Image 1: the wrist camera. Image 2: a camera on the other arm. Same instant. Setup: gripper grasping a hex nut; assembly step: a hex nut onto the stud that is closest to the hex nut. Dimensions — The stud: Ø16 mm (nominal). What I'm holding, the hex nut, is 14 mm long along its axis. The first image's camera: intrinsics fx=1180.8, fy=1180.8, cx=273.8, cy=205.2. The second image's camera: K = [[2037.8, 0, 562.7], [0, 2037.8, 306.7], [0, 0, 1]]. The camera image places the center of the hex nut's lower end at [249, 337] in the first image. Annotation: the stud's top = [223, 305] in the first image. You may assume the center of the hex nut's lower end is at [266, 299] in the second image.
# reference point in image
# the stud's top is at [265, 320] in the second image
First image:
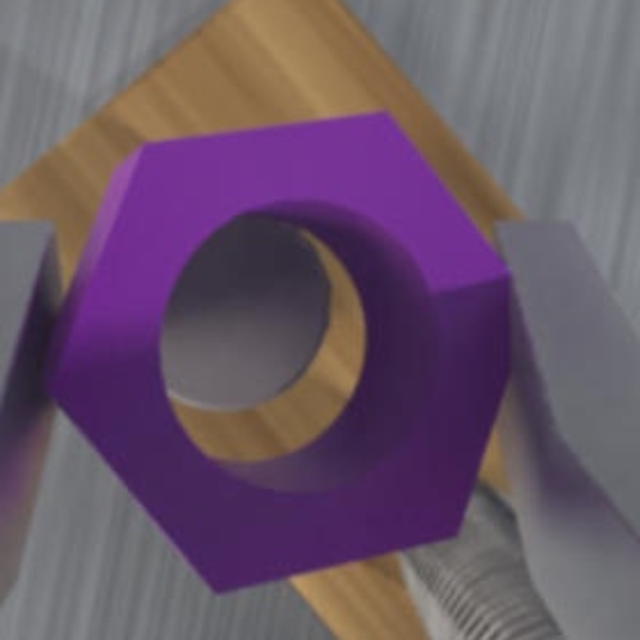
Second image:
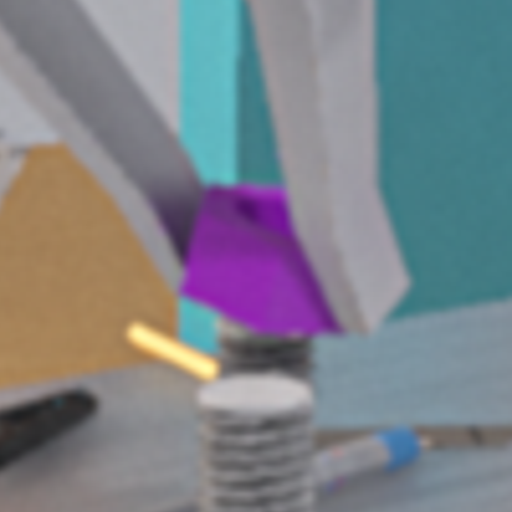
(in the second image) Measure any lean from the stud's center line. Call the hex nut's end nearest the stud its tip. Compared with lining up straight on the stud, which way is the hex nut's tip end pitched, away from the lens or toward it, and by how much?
Away from the lens, 7.9°
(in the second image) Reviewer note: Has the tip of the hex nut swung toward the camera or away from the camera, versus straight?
The tip has swung 7.9° away from the camera.
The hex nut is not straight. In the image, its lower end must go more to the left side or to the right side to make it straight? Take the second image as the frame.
right
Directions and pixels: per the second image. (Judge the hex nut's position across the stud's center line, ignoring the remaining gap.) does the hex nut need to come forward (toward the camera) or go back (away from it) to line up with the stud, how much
back, 2.8 mm
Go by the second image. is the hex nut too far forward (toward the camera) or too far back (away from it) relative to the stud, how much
too far forward, 2.8 mm
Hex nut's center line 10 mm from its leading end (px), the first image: [287, 342]
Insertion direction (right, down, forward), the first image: [0.00, 0.03, 1.00]
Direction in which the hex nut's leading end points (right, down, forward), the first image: [-0.26, 0.08, 0.96]
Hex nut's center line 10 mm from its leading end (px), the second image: [282, 239]
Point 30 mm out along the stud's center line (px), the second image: [267, 126]
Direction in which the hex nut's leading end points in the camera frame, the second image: [-0.28, 0.91, 0.31]
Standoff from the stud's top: 3.9 mm
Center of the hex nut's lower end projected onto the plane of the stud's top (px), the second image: [266, 324]
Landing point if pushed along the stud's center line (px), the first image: [250, 333]
